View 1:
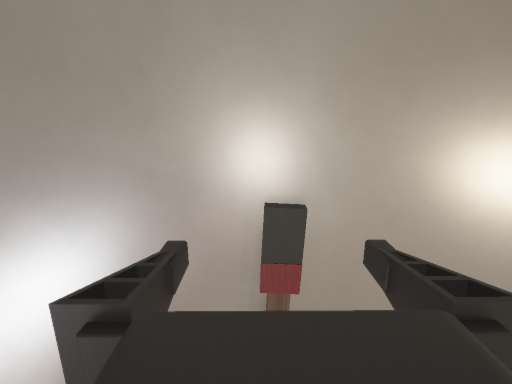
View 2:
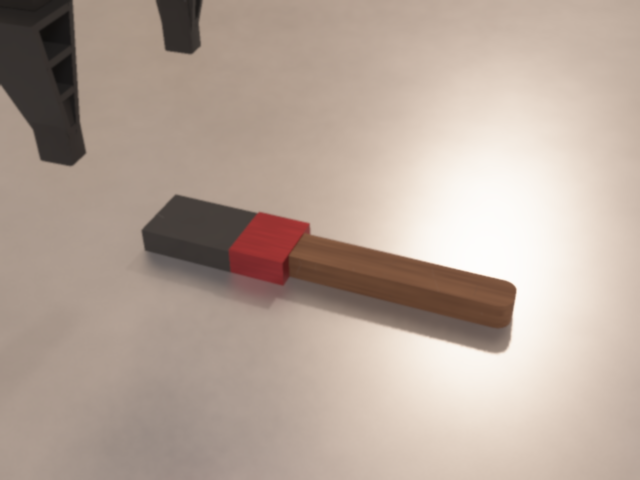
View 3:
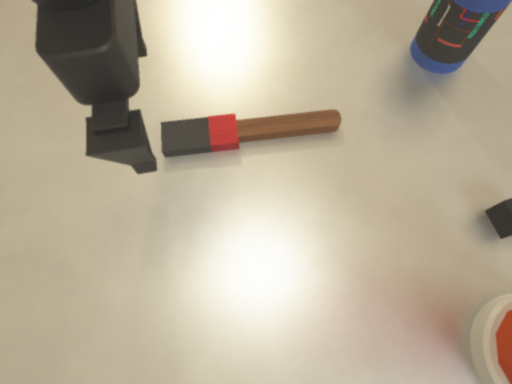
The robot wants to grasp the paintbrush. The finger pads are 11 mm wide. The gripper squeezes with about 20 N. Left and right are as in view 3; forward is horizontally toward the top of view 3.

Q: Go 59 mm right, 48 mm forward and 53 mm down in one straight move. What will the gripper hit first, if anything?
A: Nothing
